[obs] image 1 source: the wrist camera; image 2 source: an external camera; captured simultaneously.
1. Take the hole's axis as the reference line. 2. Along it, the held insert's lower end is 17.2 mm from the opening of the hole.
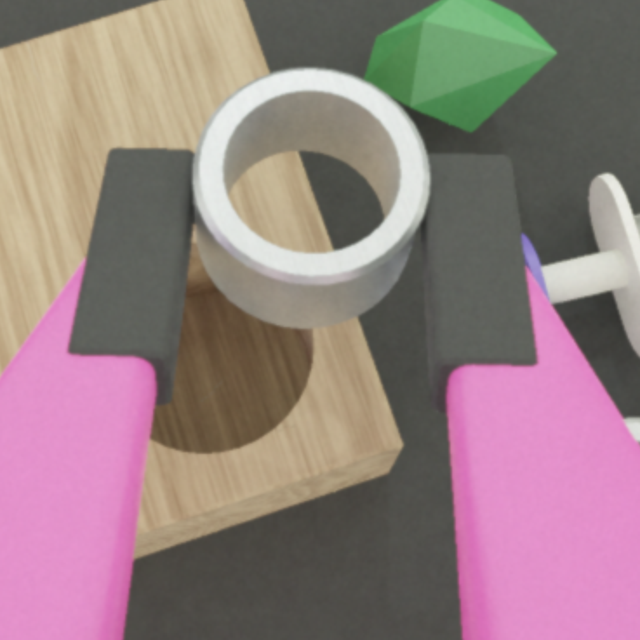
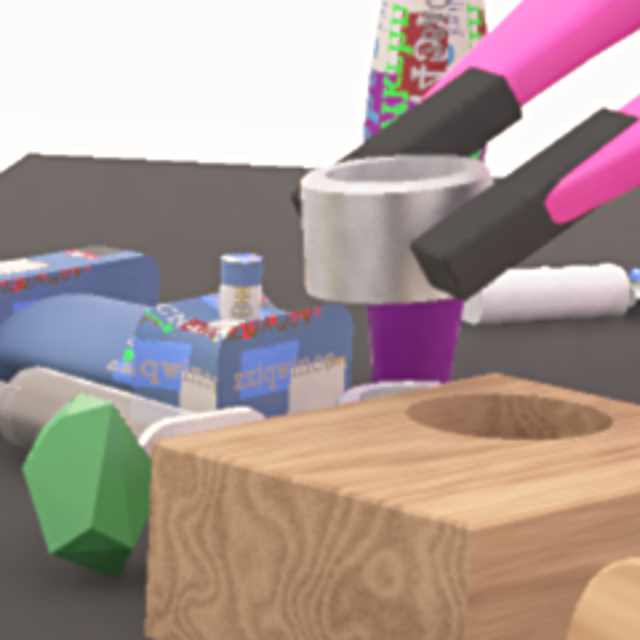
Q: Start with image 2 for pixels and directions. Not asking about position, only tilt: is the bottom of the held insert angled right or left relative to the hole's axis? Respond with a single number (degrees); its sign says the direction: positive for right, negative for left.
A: +5

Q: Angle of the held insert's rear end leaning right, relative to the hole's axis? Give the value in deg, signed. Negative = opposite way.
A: -5

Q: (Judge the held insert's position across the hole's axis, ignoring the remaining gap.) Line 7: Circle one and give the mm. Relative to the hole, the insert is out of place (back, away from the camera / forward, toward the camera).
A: Back, away from the camera, 5.1 mm

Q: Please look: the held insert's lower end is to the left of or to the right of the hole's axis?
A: Left

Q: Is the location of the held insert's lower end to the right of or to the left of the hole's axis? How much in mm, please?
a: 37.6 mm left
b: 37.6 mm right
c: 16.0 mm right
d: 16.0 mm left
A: d
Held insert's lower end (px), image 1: (303, 225)
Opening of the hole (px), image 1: (205, 345)
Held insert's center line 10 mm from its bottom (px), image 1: (308, 192)
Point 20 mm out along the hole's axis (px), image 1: (196, 308)
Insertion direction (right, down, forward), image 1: [0.00, 0.28, 0.96]
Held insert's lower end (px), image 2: (400, 284)
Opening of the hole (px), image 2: (508, 416)
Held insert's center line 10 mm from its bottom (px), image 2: (397, 214)
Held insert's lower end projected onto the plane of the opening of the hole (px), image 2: (393, 402)
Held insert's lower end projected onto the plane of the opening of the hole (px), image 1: (302, 263)

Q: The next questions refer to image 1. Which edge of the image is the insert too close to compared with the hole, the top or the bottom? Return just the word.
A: top

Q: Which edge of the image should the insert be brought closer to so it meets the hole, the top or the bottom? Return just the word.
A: bottom
